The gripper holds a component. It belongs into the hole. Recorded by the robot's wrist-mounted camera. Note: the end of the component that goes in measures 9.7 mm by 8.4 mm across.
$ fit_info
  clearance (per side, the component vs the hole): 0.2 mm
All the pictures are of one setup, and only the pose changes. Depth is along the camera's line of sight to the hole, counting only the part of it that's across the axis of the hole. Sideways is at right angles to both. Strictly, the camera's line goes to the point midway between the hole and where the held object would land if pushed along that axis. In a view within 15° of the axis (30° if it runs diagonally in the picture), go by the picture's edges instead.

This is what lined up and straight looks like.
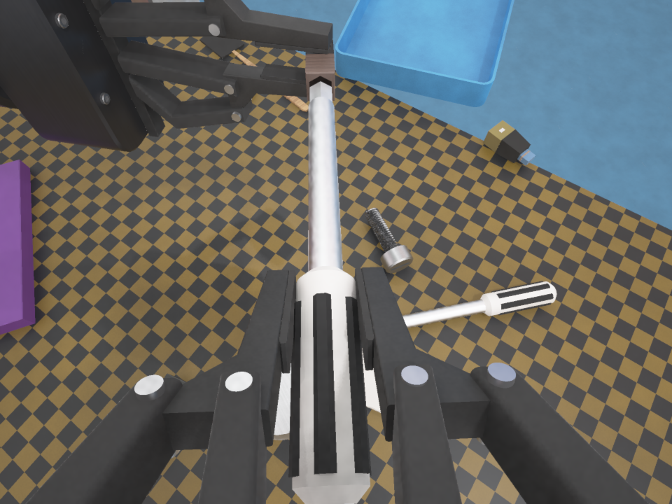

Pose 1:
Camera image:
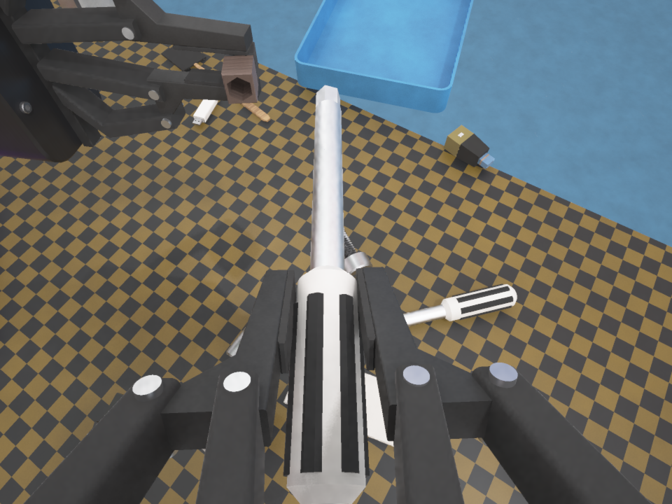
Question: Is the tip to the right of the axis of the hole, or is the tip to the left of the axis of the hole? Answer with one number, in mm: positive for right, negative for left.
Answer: 34.2

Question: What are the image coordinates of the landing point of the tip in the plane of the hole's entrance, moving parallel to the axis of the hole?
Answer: (328, 93)

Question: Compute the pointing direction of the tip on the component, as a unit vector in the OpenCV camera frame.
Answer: [-0.01, -0.83, 0.56]

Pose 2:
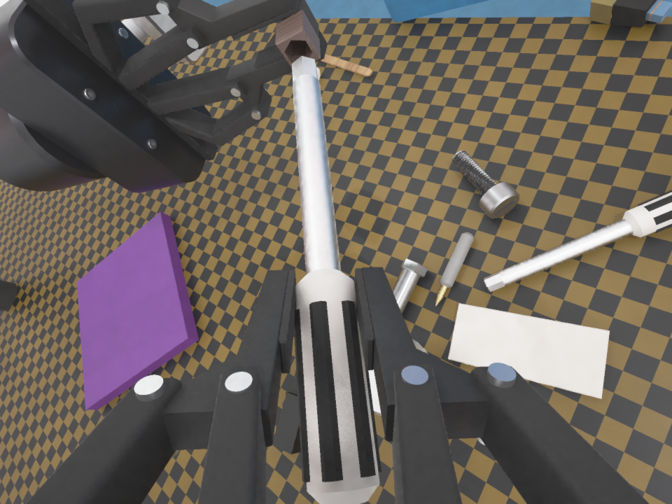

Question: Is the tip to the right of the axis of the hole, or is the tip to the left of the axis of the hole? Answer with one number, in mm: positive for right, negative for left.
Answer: 2.1

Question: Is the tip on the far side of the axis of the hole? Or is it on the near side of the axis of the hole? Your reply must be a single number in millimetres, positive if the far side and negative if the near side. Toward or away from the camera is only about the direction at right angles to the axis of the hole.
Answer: 3.2

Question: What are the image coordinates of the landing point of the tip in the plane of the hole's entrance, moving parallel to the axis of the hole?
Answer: (304, 60)

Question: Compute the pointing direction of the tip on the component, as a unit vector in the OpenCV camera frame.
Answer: [-0.10, -0.90, 0.42]

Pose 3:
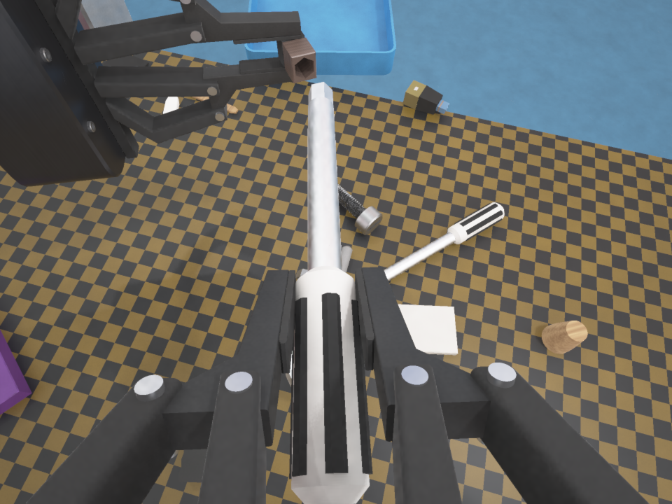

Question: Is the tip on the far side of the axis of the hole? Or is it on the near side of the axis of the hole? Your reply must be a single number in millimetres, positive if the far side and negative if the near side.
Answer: -9.1

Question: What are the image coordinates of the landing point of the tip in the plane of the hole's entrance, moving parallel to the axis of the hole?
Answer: (295, 52)

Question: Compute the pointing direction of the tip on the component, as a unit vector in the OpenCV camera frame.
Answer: [-0.04, -0.84, 0.55]

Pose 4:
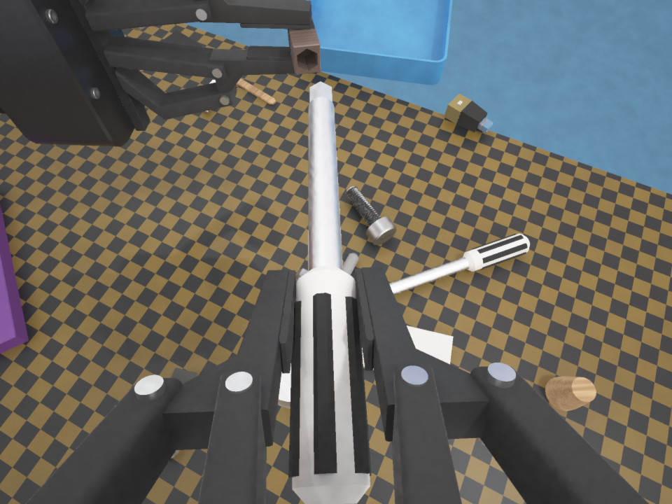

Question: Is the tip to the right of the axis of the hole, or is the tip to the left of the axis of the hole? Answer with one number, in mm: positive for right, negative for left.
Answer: 1.8

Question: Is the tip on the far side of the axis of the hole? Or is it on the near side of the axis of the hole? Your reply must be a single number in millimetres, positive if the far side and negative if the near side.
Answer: -1.1

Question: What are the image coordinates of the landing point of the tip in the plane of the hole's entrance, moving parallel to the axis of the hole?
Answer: (310, 56)

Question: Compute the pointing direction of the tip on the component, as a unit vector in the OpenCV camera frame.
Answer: [-0.04, -0.84, 0.55]
